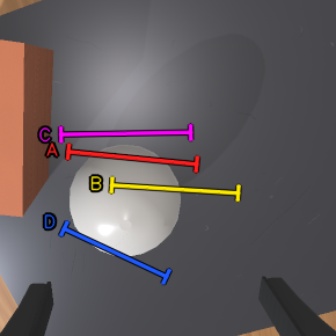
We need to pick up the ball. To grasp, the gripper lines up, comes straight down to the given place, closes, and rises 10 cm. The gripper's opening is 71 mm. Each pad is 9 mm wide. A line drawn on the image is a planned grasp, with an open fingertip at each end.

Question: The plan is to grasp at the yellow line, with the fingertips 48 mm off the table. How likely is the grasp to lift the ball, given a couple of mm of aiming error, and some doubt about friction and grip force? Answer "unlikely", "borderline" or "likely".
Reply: unlikely
